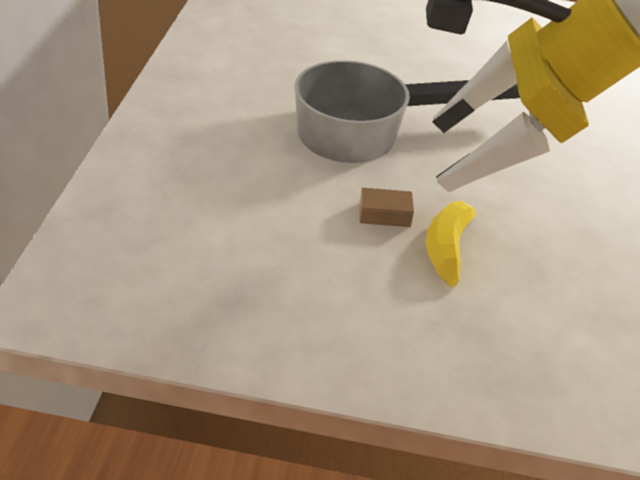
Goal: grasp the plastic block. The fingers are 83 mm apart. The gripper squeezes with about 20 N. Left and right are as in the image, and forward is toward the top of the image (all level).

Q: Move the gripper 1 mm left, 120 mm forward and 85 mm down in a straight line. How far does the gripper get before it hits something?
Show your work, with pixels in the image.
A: Path of the gripper's tip: [439, 154] to [413, 151]
Height above the table: 80 mm to -5 mm
After 116 mm, a finger hits the pan at [441, 92].
Answer: About 116 mm
